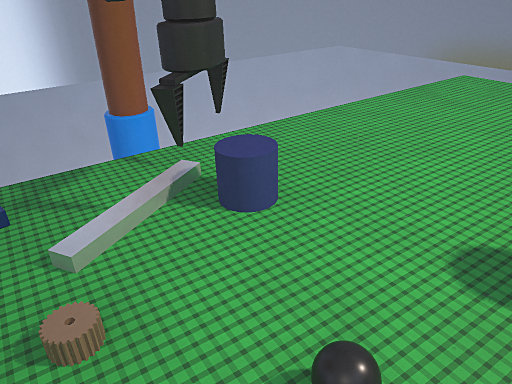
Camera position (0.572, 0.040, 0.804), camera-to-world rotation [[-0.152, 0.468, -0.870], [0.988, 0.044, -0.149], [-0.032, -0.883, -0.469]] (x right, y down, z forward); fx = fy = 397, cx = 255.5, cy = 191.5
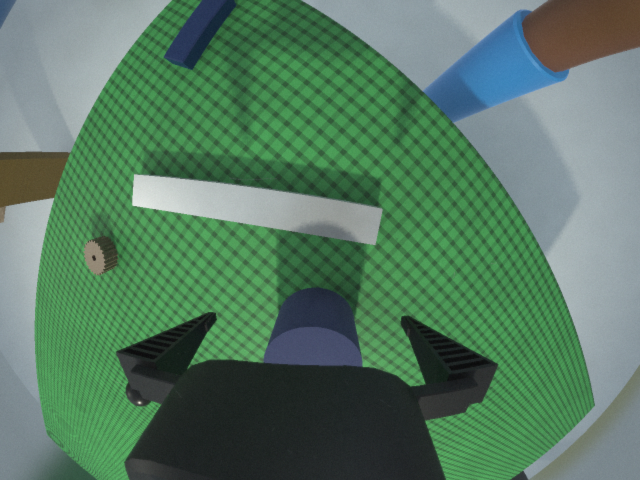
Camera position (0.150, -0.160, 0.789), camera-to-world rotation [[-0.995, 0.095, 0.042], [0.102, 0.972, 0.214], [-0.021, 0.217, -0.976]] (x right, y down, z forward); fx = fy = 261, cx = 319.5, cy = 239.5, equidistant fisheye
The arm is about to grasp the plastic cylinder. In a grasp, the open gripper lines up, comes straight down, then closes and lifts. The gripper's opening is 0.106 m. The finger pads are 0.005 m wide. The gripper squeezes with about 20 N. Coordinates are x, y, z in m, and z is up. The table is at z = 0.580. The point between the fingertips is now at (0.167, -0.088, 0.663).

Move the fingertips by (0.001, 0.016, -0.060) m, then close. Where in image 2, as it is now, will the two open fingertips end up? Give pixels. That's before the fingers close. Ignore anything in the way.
(247, 298) and (379, 300)

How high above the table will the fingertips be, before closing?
0.024 m

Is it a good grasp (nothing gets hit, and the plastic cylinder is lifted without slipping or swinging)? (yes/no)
no
